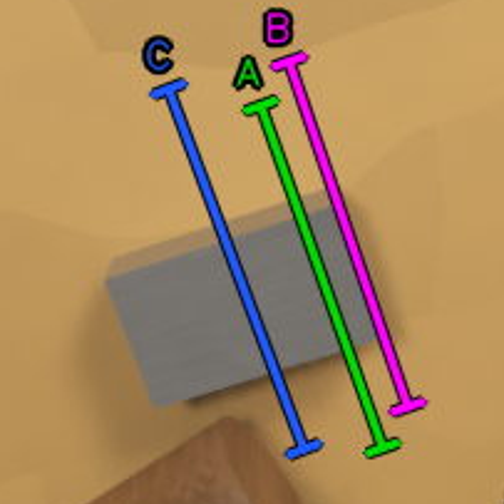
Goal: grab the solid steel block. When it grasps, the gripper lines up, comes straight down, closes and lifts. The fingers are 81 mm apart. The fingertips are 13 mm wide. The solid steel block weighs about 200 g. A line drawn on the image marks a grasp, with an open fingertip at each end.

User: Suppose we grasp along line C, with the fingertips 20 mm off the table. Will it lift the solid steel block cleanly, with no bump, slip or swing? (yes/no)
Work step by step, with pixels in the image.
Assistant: Open fingertips: [168, 89] and [303, 449]
Way in: clear.
Between the pads: nothing. They close 3 mm short of it.
Answer: no
